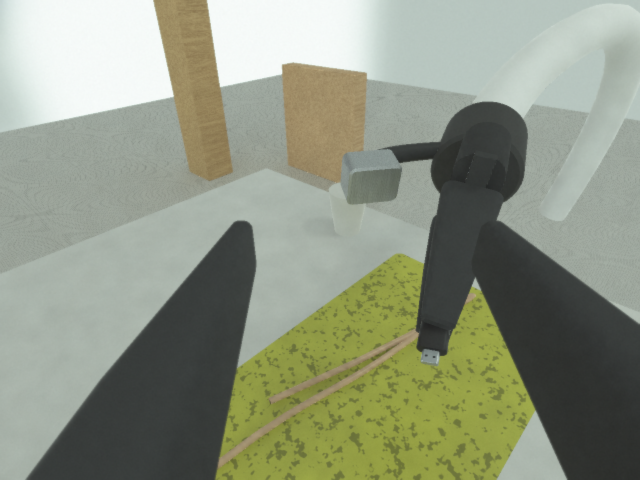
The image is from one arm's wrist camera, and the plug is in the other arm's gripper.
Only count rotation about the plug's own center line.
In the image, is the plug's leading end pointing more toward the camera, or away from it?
Toward
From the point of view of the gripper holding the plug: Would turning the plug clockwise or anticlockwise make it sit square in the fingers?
Anticlockwise
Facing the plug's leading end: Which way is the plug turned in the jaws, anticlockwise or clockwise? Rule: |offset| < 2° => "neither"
Anticlockwise
